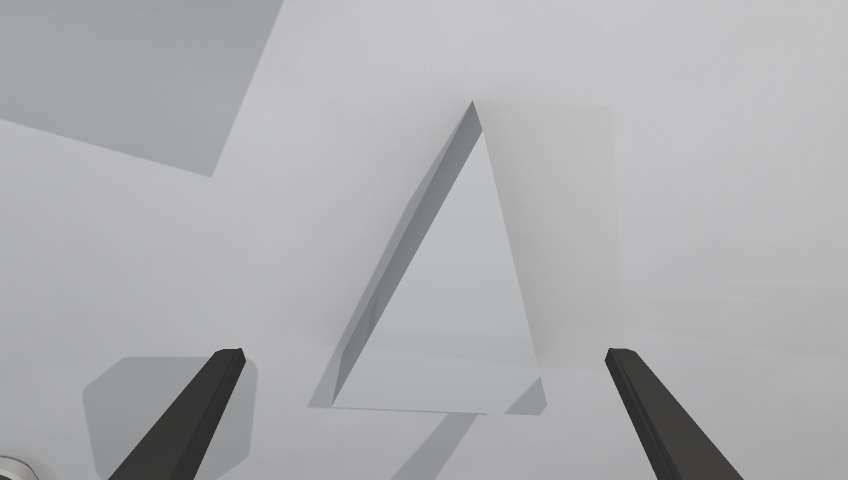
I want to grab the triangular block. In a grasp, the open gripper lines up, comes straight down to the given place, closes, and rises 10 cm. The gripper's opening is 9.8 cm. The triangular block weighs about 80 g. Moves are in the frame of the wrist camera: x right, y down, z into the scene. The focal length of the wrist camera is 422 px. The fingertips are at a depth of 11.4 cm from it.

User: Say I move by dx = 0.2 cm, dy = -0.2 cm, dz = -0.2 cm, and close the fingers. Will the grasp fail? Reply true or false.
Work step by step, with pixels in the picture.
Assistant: Open fingertips: (250, 349) and (618, 349)
Their height above the table: 3.4 cm
Way in: clear.
Between the pads: nothing. They close 1.1 cm short of it.
Answer: true
